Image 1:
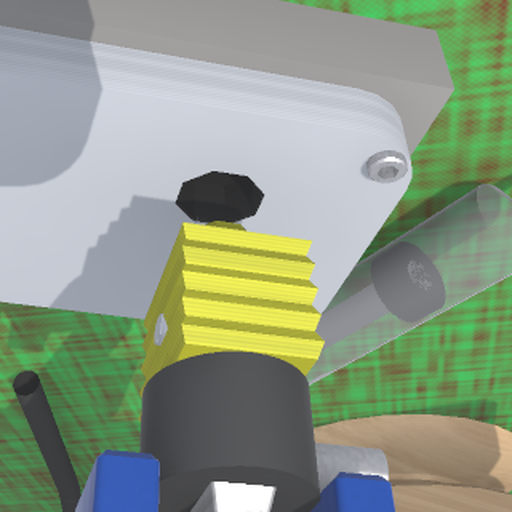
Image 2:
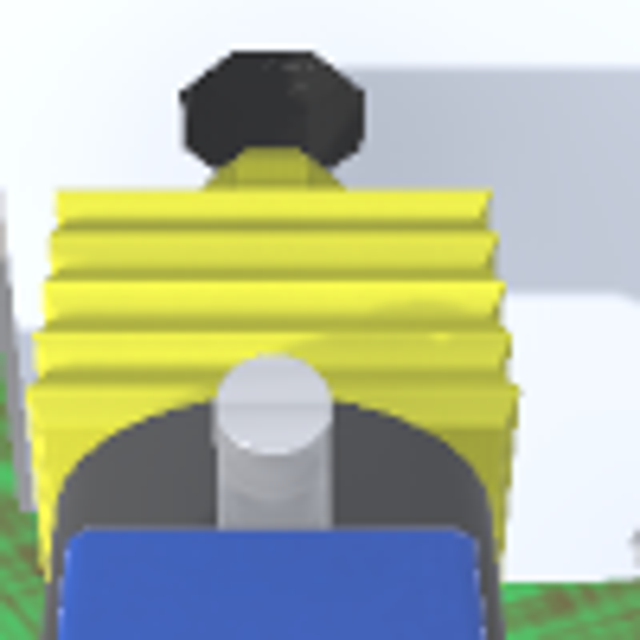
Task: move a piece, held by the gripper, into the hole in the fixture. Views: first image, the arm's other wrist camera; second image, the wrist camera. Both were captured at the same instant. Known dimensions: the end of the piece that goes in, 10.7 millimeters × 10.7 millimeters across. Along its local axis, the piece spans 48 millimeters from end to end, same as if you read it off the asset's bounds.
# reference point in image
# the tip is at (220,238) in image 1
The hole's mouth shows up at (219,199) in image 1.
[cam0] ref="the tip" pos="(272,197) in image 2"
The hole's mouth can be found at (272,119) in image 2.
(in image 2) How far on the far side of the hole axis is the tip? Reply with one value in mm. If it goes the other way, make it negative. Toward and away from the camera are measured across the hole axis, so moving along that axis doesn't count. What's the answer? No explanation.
0.0
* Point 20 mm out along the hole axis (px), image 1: (223,318)
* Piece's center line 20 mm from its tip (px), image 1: (224,368)
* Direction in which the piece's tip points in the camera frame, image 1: [0.00, -0.70, 0.71]
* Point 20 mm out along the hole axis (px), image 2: (272,357)
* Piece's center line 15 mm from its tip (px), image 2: (272,388)
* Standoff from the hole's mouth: 7.2 mm
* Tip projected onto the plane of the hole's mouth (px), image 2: (272,119)
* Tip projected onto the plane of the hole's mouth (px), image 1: (219,199)
